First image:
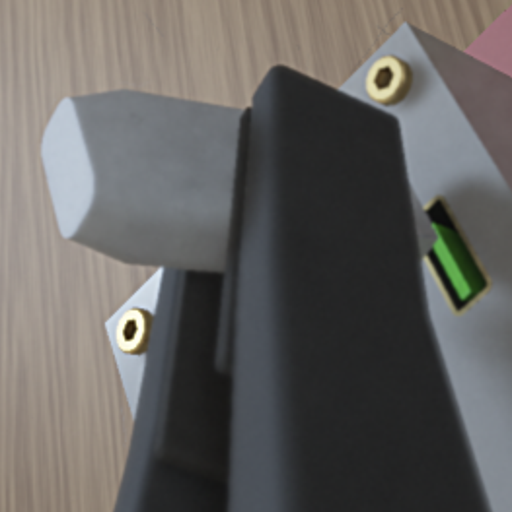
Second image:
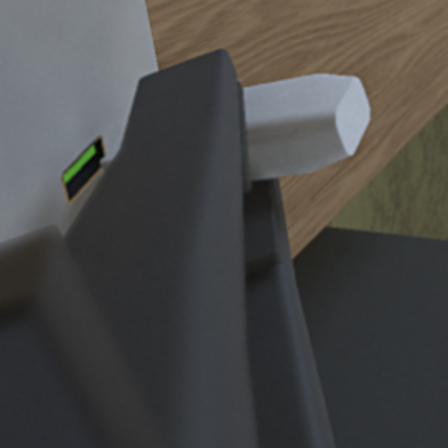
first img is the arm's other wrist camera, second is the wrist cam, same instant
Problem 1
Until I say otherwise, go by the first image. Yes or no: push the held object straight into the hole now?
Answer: No. Tilt the held object's tail end 10° toward the top of the picture and 10° nearer to the camera, pivoting on its tip. Shift the held object 3.0 mm toward the bottom of the picture and 4.1 mm nearer to the camera. Then guide it straight in.
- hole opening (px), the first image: [448, 253]
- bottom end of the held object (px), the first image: [408, 210]
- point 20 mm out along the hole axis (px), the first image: [327, 212]
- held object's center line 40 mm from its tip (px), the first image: [74, 167]
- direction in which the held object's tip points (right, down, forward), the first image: [0.81, 0.20, 0.54]
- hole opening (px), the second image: [85, 168]
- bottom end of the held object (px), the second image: [120, 154]
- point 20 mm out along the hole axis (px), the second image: [197, 180]
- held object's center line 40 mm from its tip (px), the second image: [348, 116]
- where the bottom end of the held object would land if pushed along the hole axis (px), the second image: [100, 152]
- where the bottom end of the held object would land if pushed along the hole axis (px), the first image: [428, 218]
